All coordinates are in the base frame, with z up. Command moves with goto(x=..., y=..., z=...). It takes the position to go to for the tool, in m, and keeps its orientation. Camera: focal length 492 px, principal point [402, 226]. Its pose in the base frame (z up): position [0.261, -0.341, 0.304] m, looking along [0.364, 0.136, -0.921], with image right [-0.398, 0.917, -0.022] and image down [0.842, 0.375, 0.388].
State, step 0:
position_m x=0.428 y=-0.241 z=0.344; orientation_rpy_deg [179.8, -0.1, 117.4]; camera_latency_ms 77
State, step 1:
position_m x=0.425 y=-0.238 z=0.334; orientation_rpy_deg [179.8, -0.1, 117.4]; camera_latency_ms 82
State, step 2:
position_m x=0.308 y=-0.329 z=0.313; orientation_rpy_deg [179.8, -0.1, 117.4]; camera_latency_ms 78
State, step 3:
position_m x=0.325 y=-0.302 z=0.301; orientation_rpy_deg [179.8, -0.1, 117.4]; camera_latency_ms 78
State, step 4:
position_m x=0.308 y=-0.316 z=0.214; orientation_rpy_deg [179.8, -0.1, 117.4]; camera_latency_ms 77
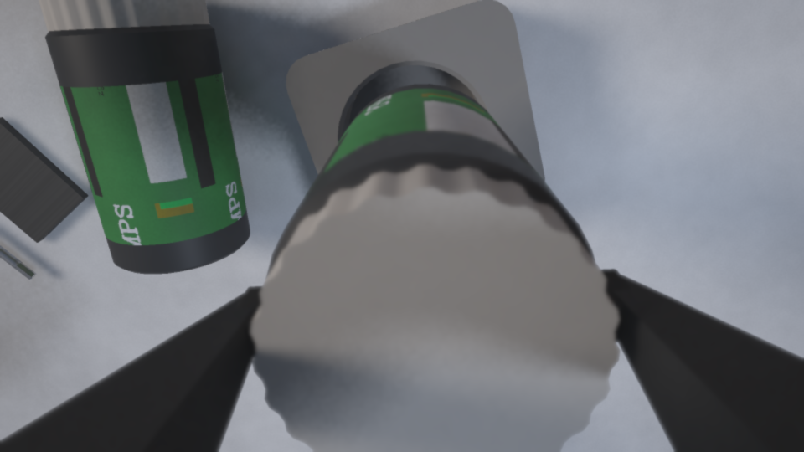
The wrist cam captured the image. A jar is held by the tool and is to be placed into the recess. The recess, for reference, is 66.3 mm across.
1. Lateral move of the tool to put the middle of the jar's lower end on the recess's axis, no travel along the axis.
goto(x=0.308, y=-0.319, z=0.214)
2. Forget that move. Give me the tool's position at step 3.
x=0.325 y=-0.302 z=0.301
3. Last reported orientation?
[179.8, -0.1, 117.4]
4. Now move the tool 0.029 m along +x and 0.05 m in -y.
goto(x=0.337, y=-0.366, z=0.214)
